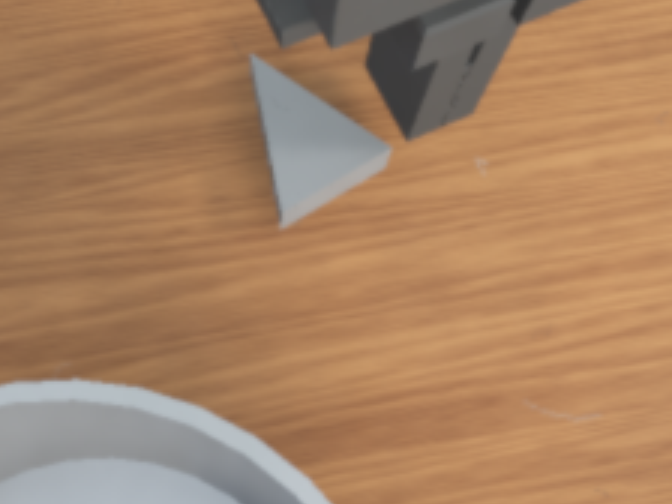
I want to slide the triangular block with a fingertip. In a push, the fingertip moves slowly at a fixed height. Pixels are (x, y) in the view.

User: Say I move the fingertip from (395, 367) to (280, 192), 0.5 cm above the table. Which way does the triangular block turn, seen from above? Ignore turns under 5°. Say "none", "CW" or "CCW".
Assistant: CW
